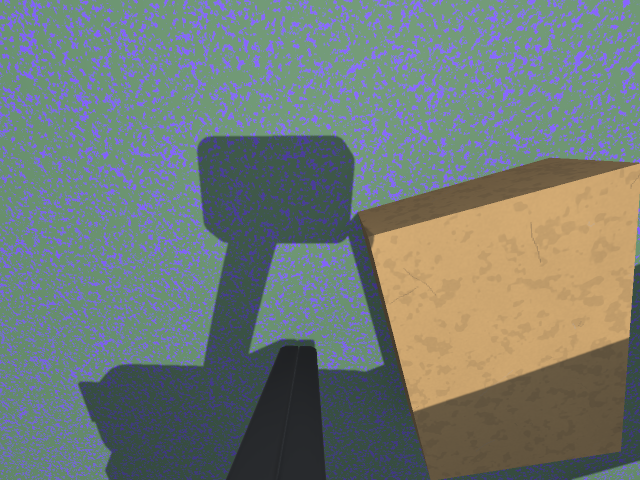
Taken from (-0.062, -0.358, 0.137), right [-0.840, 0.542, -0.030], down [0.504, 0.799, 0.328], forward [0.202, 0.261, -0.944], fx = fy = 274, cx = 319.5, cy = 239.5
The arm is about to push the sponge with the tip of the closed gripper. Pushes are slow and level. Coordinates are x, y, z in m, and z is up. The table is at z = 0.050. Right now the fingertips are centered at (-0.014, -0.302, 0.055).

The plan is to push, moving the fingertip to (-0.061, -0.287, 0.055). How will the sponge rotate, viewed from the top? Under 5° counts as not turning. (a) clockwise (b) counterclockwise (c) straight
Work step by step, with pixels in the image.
The push goes from (298, 351) to (433, 324).
In the image, it goes mostly right.
The center of mass is at (486, 329). Projected to the push's height, it's at (474, 314).
The push's line passes through the center of mass.
Pushing right, through the center of mass, slides it with almost no turn.
Answer: c

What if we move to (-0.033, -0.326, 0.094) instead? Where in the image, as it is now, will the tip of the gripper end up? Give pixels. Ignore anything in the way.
(289, 365)

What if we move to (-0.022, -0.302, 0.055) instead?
(317, 341)
